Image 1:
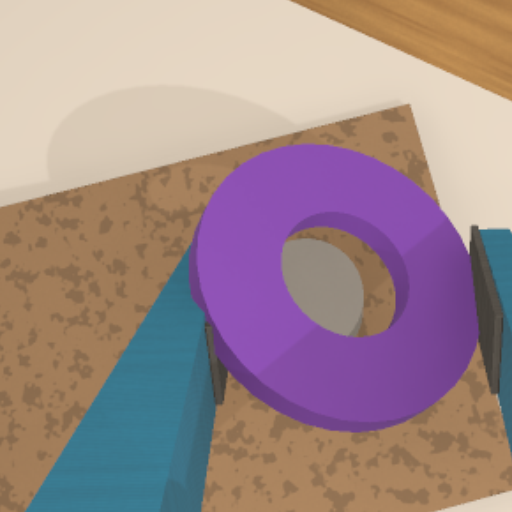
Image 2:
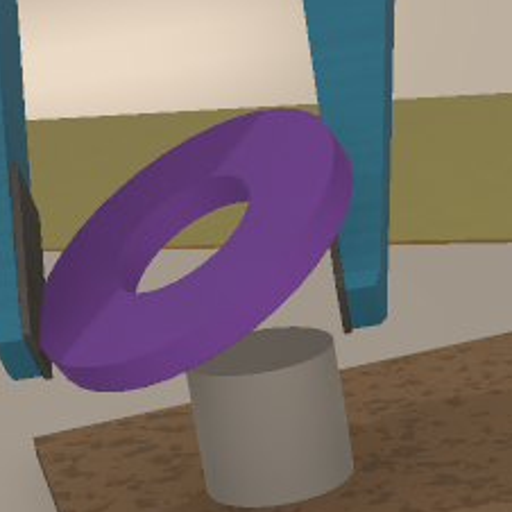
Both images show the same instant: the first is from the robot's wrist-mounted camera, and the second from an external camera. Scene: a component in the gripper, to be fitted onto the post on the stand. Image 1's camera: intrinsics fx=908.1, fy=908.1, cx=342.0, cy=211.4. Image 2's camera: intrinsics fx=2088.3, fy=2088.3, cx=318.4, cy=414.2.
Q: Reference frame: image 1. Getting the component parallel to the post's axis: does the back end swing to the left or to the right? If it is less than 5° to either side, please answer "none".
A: Left
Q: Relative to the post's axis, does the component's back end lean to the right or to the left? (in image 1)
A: Right
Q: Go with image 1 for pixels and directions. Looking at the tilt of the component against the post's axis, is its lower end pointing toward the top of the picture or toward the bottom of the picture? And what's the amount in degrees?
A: Down, 17.3°
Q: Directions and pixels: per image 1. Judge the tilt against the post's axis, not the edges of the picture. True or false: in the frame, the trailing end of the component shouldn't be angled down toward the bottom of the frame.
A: False
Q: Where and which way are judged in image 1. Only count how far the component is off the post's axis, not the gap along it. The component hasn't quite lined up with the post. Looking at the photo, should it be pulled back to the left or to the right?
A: It should be pulled back to the left.
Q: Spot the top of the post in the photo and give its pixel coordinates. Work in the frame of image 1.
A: (305, 295)
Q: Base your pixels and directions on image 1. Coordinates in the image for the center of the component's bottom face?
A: (334, 286)
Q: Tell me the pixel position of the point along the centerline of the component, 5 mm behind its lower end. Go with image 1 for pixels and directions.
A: (345, 273)
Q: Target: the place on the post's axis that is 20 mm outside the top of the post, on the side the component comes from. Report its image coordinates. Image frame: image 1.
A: (298, 279)
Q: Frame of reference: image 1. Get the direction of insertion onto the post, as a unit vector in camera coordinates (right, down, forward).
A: [0.02, 0.24, 0.97]
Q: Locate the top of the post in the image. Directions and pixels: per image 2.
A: (258, 350)
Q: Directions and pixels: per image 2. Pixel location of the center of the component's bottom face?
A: (202, 259)
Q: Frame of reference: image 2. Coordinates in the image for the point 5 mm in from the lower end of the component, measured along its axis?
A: (183, 236)
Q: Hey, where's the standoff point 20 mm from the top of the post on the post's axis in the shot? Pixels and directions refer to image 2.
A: (237, 223)
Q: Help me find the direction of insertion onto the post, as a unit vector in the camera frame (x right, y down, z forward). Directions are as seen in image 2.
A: [0.15, 0.94, 0.32]
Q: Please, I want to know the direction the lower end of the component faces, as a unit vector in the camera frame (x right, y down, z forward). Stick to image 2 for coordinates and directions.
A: [0.53, 0.66, 0.53]
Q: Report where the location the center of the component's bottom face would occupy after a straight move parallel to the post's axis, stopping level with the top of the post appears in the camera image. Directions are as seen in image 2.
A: (218, 355)
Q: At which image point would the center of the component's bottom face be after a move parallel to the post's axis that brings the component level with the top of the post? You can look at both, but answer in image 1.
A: (336, 298)
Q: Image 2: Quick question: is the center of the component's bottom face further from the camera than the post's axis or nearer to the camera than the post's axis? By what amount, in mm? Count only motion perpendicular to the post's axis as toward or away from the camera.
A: Further, 1.1 mm
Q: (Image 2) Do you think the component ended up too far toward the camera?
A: No
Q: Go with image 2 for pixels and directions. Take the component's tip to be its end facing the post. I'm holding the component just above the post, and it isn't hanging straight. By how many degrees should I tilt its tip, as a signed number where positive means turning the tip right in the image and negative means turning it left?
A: -25.5°
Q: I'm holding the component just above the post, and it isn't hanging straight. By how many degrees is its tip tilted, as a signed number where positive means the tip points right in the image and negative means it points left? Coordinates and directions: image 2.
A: 25.5°
